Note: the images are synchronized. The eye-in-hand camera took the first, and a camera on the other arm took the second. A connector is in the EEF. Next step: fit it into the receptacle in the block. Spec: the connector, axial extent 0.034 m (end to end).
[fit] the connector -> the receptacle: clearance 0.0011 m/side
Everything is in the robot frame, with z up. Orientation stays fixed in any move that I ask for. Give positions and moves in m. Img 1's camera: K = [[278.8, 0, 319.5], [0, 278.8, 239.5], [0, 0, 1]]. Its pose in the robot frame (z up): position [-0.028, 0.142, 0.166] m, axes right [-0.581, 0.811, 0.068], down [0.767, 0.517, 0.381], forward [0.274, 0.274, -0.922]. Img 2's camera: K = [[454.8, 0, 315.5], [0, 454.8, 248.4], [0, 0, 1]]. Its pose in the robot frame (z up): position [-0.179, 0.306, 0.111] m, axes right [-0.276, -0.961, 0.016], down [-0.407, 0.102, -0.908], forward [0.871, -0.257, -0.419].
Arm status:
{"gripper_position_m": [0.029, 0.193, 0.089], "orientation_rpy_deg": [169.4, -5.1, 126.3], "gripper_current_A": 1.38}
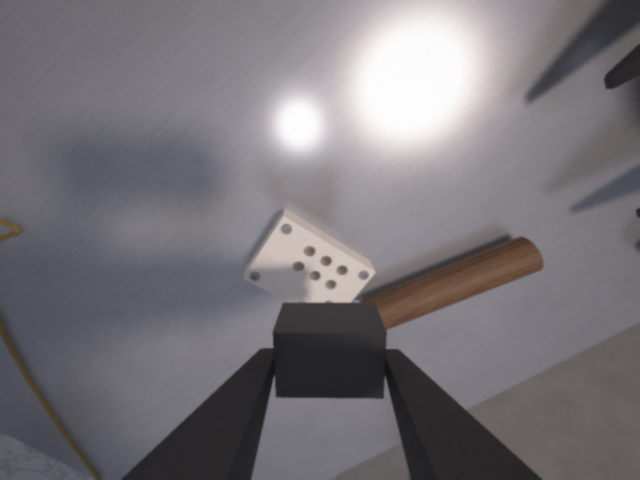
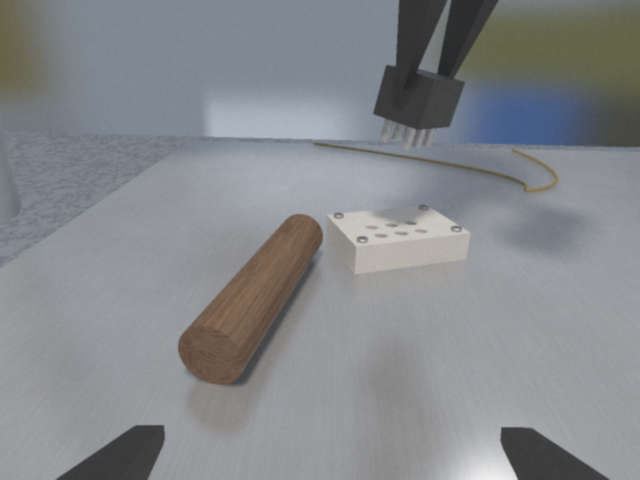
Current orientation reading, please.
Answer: [169.4, -5.1, 126.3]
